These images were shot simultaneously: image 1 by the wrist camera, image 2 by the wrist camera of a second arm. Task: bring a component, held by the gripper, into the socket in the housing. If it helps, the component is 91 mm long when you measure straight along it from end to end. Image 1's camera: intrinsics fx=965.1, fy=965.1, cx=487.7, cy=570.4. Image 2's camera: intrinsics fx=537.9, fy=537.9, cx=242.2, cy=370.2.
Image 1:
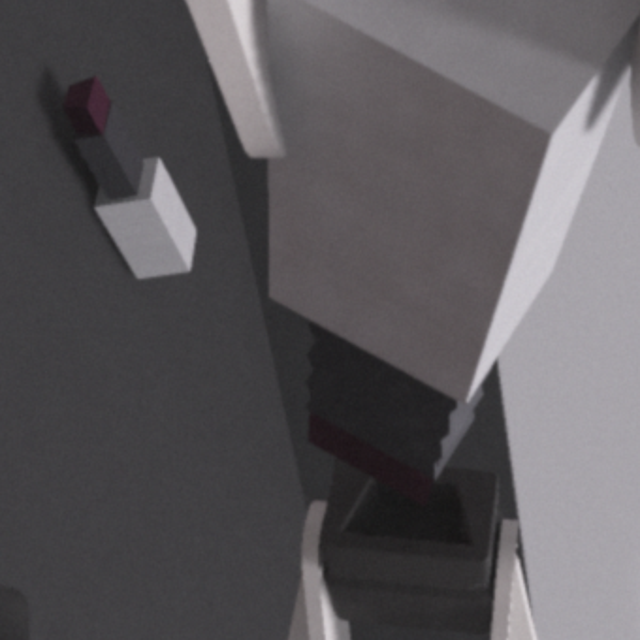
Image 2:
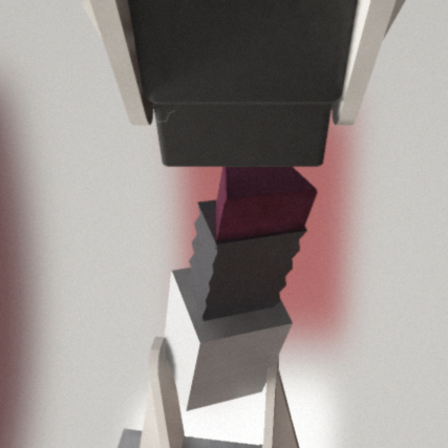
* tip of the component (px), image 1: [383, 450]
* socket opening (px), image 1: [410, 507]
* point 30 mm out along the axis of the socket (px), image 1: [401, 421]
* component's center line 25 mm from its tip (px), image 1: [399, 371]
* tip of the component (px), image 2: [263, 176]
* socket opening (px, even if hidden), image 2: [242, 136]
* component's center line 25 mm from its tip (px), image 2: [244, 249]
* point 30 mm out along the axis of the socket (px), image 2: [242, 239]
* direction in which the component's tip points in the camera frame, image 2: [0.18, -0.51, -0.84]
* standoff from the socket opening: 13.5 mm
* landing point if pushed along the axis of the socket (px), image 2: [265, 124]
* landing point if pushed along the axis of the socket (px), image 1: [388, 487]

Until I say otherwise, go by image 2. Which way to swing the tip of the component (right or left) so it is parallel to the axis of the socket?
left

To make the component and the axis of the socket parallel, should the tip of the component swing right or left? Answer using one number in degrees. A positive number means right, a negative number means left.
-10

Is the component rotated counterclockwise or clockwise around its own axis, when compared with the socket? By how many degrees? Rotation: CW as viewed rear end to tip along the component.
21 deg clockwise

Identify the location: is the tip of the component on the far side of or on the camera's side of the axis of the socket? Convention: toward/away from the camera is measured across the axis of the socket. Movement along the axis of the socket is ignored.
far side

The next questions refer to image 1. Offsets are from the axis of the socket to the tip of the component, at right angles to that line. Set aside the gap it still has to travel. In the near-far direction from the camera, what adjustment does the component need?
Move it nearer the camera.

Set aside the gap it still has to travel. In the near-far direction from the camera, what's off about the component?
It's too far from the camera.
